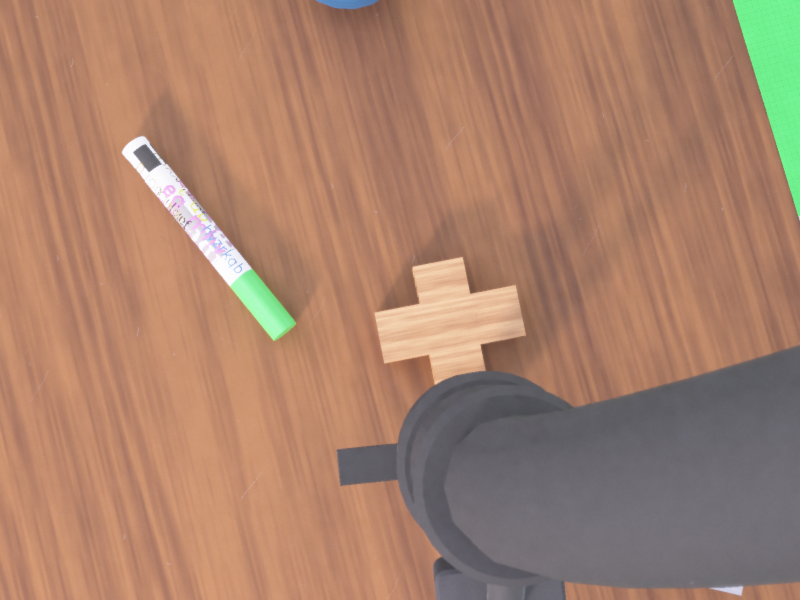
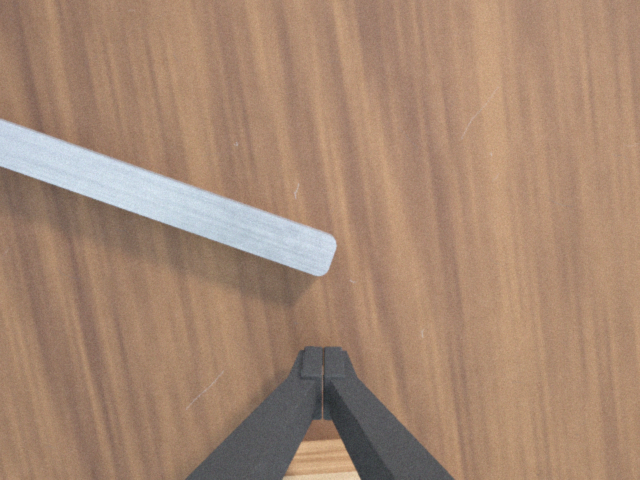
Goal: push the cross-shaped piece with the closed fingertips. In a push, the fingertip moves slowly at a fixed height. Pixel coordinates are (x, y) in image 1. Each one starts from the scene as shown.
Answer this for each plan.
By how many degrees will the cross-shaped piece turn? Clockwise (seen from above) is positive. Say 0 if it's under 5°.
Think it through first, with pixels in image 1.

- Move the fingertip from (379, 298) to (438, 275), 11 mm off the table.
Center of mass: (449, 324)
Looking along the push, its line passes 28 mm left of the center of mass.
Pushing on the left turns it clockwise.
Answer: 25

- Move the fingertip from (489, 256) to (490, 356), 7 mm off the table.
Center of mass: (449, 324)
Looking along the push, its line passes 23 mm left of the center of mass.
Pushing on the left turns it clockwise.
Answer: 46

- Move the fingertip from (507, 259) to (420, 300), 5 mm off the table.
Center of mass: (449, 324)
Looking along the push, its line passes 20 mm right of the center of mass.
Pushing on the right turns it counterclockwise.
Answer: -38

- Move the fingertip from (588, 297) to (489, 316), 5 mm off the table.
Center of mass: (449, 324)
The line of the push goes through the center of mass.
That leaves almost no lever to turn it.
Answer: 0
